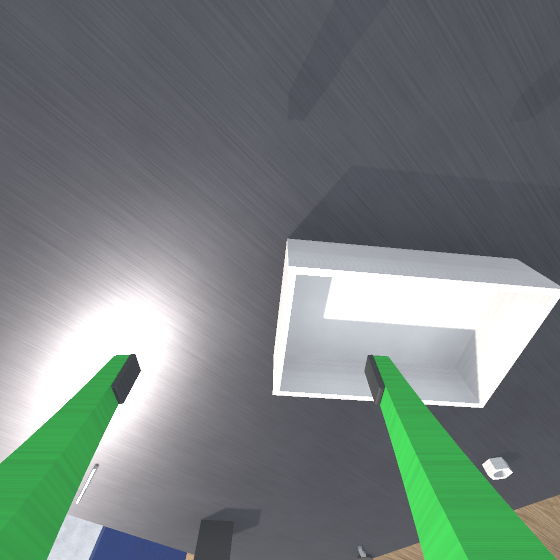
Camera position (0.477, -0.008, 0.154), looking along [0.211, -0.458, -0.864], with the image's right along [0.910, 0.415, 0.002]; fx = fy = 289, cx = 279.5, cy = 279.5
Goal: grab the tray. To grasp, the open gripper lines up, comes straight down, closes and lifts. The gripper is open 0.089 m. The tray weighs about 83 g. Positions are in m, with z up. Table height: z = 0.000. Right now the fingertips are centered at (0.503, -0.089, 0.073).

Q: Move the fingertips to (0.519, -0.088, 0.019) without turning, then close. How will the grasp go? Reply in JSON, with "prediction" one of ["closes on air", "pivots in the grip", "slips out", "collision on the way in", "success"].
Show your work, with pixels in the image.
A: Open fingertips: (209, 296) and (367, 297)
Their height above the table: 0.019 m
Way in: clear.
The fingers overlap it by 0.015 m from their tips.
Width at the pads: 0.004 m
Once gripped, the pads press on it head-on.
Weight: about 83 g
Center of mass: (388, 323), 0.069 m horizontally from the middle of where it's gripped
The pads can hold that.
Answer: {"prediction": "success"}

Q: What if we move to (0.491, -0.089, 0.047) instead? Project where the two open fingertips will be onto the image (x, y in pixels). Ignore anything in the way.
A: (135, 312) and (329, 313)

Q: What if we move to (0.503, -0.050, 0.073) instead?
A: (161, 283) and (431, 284)
